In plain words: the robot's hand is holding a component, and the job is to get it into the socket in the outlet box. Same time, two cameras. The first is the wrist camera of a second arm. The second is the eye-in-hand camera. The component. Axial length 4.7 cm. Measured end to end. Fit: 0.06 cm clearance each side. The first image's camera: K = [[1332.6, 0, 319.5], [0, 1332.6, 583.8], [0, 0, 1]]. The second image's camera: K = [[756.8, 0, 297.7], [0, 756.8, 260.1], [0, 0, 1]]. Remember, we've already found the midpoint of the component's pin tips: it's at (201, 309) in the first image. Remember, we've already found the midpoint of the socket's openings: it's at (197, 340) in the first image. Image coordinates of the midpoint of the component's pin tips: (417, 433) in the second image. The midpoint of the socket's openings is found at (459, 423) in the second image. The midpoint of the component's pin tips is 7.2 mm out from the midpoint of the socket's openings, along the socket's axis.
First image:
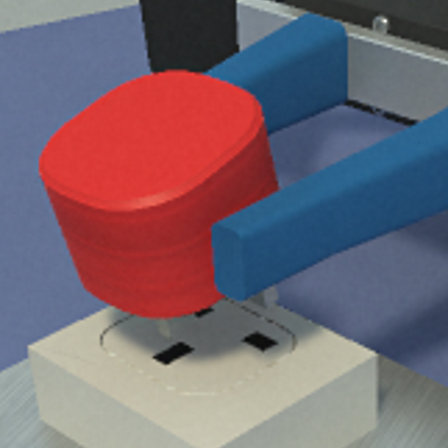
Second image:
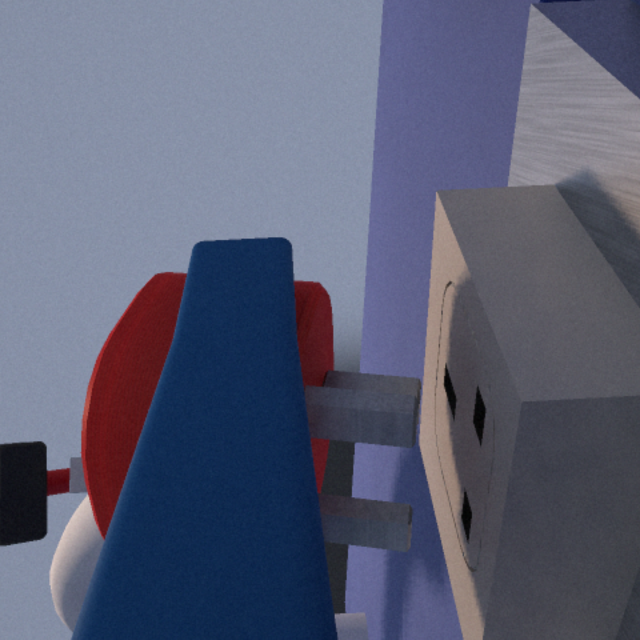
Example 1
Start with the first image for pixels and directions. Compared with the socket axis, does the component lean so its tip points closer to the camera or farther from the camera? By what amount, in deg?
Farther, 9 deg
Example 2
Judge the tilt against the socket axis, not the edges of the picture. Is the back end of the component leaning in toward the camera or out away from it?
toward
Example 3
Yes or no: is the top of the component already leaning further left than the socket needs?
yes
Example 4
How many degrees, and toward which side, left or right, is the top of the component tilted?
9 degrees, left
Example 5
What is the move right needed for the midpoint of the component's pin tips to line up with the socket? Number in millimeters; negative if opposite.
-1
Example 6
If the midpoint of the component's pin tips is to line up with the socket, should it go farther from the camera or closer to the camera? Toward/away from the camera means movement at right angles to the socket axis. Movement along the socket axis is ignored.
Closer
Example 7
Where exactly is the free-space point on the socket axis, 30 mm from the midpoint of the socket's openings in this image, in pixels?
(186, 221)
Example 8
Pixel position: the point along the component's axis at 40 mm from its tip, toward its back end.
(156, 160)
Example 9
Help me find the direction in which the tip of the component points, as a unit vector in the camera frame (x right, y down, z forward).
[0.16, 0.61, 0.77]
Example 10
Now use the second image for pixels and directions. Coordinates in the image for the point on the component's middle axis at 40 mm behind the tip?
(178, 409)
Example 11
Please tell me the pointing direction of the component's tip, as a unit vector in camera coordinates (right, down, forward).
[0.98, 0.06, -0.18]
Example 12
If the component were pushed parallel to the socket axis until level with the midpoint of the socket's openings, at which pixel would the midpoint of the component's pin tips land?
(462, 431)
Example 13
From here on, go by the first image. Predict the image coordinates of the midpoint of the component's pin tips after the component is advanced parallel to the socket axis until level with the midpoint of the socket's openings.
(203, 336)
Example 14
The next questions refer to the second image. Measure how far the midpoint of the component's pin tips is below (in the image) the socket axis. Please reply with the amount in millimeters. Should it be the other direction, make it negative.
1
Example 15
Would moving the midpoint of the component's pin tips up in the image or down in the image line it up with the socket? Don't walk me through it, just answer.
Up
